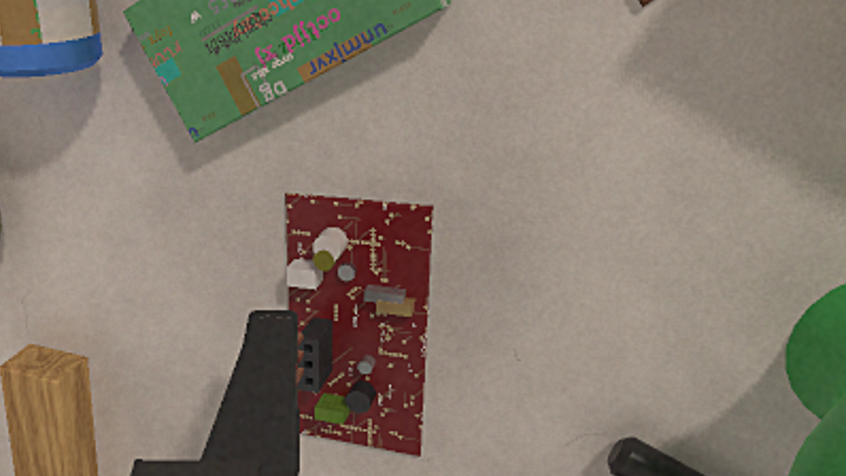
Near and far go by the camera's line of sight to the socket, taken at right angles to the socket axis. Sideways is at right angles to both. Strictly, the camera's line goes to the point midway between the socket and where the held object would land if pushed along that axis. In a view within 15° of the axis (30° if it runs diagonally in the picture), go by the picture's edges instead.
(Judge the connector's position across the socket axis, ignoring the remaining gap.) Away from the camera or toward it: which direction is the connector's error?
Toward the camera.

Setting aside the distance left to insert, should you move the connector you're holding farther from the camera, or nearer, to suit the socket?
Farther
